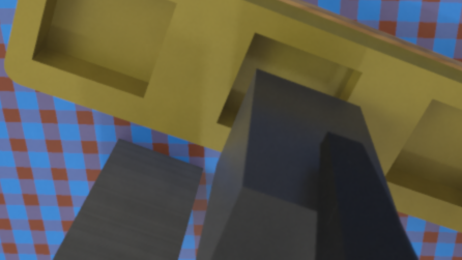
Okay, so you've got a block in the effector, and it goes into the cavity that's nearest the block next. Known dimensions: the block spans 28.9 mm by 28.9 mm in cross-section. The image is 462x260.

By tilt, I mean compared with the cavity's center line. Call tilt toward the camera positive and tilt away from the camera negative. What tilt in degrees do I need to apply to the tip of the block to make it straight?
+9°
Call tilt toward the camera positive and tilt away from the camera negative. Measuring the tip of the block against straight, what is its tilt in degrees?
-9°
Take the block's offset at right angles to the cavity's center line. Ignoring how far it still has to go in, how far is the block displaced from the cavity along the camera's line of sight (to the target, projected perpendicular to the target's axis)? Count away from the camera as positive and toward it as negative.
+3.9 mm
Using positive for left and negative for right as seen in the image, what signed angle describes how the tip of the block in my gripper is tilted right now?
3°
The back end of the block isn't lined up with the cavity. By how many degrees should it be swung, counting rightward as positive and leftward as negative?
-3°
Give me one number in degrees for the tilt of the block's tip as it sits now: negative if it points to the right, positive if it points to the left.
+3°
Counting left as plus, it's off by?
-0.7 mm
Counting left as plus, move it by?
0.7 mm
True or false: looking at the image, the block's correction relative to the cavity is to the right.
False
